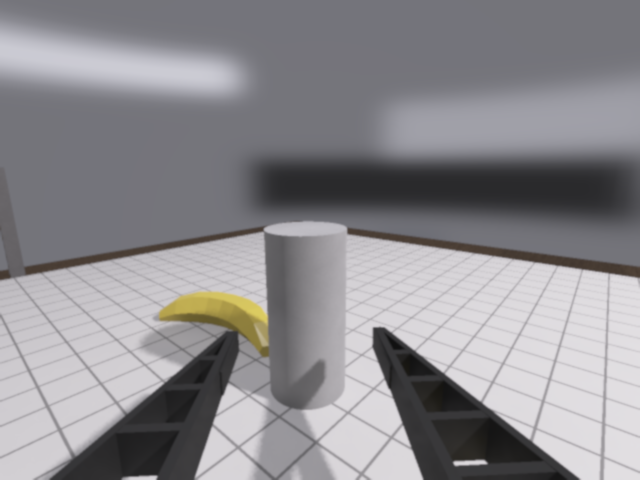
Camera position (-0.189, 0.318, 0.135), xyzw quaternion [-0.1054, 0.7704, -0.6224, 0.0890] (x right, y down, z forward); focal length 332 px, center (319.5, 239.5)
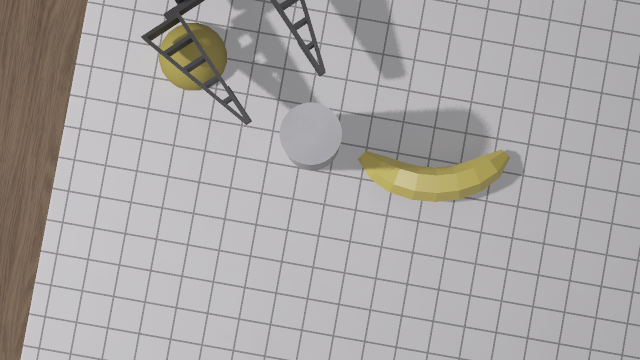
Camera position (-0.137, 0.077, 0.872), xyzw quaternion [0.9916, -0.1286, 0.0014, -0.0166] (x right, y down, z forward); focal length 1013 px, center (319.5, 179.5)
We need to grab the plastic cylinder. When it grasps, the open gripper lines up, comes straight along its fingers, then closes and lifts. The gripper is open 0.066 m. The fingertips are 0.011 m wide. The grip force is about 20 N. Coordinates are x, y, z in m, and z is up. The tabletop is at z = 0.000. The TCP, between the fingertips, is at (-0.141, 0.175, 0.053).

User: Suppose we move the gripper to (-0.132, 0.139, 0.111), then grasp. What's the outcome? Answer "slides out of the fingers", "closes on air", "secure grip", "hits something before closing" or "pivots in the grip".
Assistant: closes on air

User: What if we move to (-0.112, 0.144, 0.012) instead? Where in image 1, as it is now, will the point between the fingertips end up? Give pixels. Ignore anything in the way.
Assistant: (279, 367)

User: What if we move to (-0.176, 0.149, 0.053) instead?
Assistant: (381, 324)

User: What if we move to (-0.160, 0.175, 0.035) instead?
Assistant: (343, 377)

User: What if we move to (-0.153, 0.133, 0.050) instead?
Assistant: (345, 312)
